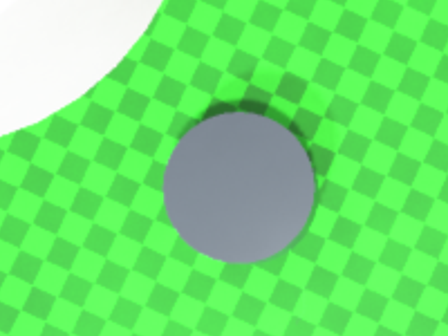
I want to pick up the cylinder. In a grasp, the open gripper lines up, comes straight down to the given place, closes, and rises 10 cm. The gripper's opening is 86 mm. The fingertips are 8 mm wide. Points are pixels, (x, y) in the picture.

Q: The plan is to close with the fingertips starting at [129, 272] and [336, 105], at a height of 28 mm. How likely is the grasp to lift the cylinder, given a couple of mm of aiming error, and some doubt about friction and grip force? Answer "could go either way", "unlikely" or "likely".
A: could go either way
